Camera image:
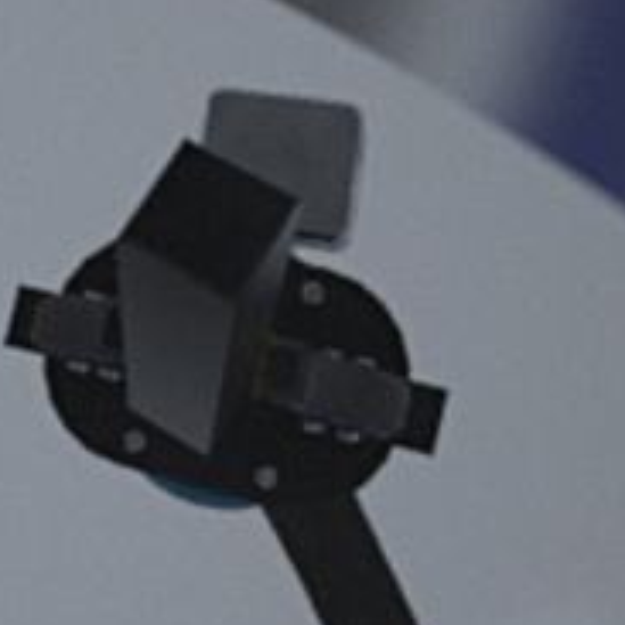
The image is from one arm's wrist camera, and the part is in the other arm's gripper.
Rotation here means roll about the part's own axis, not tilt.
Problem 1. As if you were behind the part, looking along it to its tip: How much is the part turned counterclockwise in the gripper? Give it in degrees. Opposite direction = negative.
17
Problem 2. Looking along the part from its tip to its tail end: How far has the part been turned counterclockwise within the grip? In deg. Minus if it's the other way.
-17
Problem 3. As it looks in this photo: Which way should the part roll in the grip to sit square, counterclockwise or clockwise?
counterclockwise
